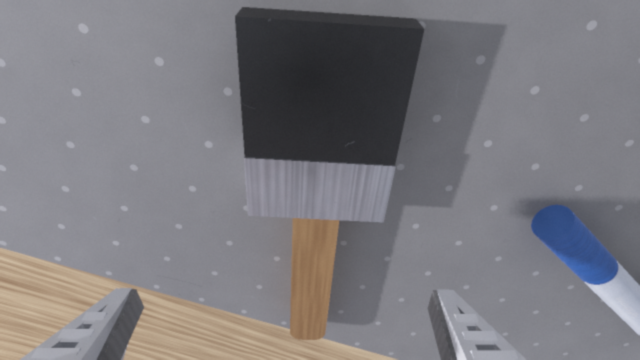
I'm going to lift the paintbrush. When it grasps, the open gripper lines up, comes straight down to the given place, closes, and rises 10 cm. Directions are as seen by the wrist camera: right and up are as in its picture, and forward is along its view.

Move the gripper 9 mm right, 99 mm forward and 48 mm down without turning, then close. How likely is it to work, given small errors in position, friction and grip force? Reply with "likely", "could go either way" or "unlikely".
could go either way

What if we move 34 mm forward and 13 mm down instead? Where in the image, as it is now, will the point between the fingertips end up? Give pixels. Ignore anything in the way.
(293, 303)

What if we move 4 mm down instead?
(284, 314)
